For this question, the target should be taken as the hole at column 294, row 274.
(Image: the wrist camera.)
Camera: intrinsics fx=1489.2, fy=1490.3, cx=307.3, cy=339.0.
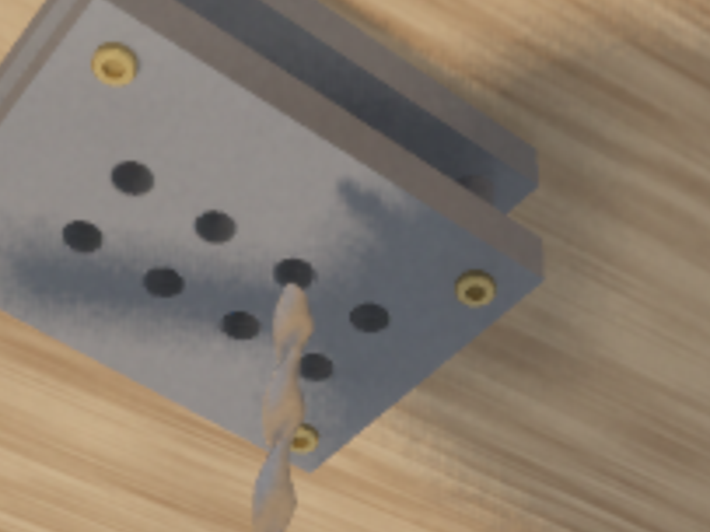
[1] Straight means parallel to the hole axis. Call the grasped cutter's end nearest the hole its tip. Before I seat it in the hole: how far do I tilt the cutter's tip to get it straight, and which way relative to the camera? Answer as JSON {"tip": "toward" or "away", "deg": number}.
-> {"tip": "away", "deg": 7}
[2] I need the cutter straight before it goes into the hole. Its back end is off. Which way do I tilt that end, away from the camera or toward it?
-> Toward the camera.
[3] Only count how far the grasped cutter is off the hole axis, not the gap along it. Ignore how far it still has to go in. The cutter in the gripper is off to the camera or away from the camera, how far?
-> To the camera, 14 mm.
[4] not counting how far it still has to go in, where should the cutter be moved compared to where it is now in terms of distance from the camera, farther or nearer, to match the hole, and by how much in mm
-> farther, 14 mm
